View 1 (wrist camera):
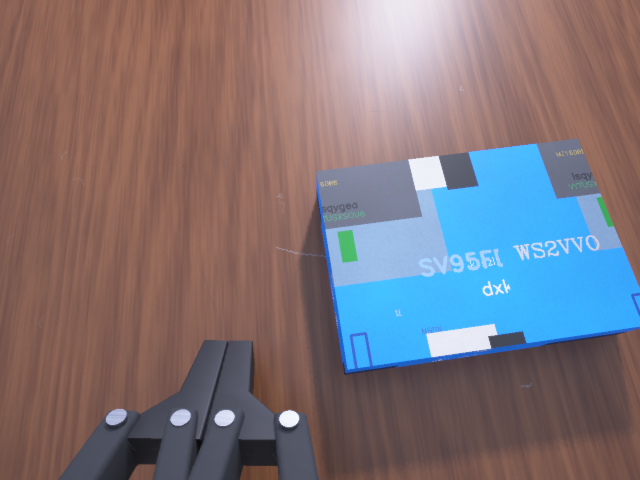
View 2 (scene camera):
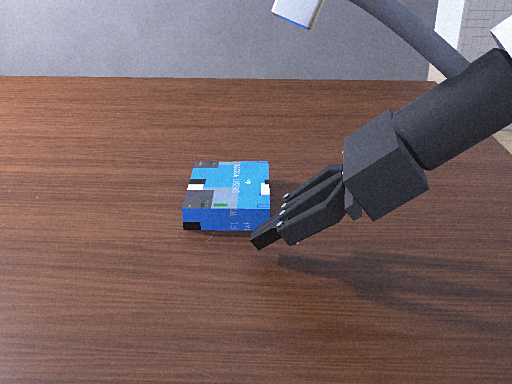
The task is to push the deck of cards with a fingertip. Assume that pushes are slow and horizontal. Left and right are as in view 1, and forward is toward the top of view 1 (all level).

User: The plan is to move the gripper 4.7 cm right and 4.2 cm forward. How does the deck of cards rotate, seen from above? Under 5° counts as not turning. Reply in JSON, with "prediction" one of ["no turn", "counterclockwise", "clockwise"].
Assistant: {"prediction": "clockwise"}

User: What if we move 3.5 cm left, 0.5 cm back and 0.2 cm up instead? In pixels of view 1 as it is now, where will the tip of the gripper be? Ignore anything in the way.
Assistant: [106, 369]

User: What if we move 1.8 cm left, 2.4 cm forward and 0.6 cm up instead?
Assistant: [172, 271]

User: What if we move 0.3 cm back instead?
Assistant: [228, 364]
